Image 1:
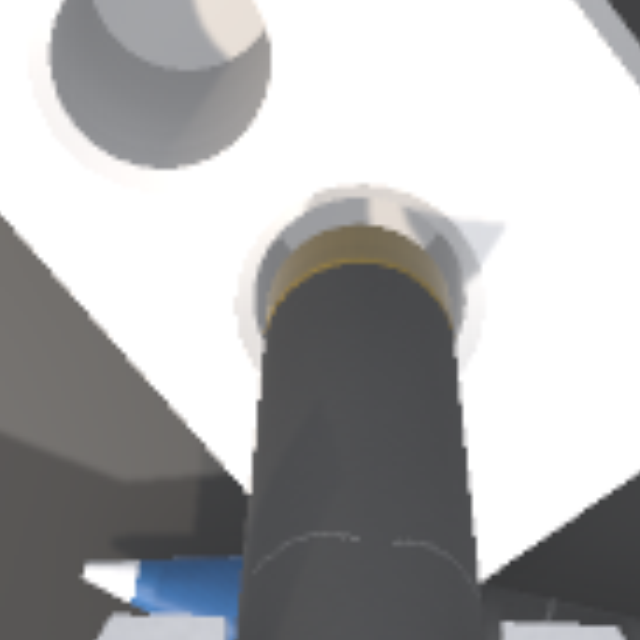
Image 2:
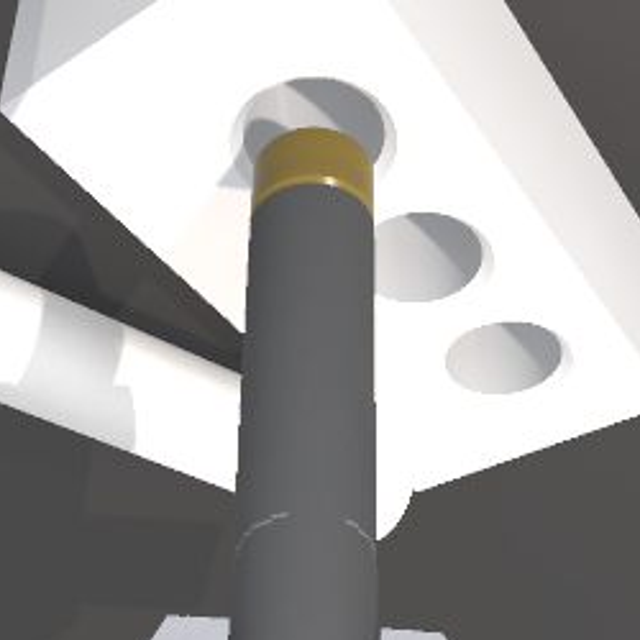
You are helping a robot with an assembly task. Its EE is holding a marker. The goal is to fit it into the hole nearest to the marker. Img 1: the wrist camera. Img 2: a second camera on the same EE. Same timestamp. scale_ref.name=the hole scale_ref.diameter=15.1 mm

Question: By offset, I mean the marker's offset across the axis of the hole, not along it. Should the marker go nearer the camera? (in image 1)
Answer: No
